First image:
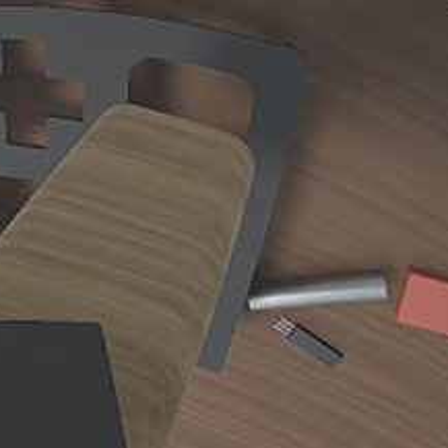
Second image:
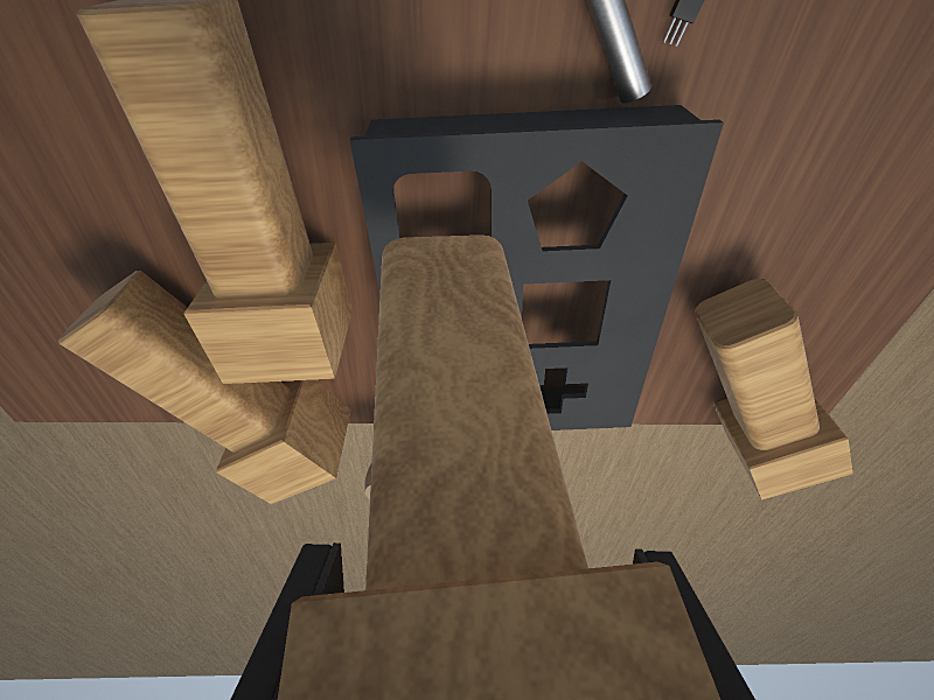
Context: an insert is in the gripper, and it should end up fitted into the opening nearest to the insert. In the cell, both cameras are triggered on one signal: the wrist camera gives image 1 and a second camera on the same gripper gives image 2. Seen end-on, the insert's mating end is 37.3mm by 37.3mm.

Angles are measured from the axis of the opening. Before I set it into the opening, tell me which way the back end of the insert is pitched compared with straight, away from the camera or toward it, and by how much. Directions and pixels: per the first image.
Away from the camera by 5°
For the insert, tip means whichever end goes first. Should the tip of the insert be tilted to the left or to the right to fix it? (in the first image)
The tip should be tilted to the left.
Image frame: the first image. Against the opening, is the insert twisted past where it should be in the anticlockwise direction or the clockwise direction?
clockwise
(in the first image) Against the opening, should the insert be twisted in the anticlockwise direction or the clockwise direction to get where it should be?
anticlockwise
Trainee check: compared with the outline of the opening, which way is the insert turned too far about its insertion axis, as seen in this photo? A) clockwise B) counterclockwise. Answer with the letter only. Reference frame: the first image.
A
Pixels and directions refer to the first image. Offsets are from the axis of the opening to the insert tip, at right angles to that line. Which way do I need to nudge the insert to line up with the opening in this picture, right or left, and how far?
Left, 1.4 mm
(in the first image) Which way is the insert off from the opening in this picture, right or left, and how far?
Right, 1.4 mm
